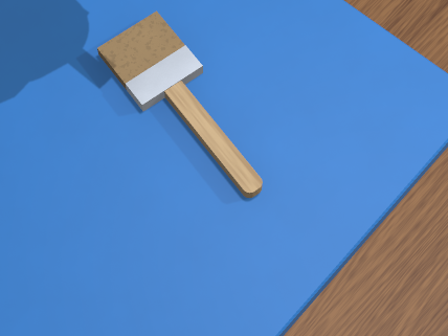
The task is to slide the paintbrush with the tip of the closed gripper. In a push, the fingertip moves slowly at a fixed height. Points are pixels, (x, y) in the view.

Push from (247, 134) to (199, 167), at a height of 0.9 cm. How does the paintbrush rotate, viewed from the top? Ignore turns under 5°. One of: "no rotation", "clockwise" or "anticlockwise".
clockwise
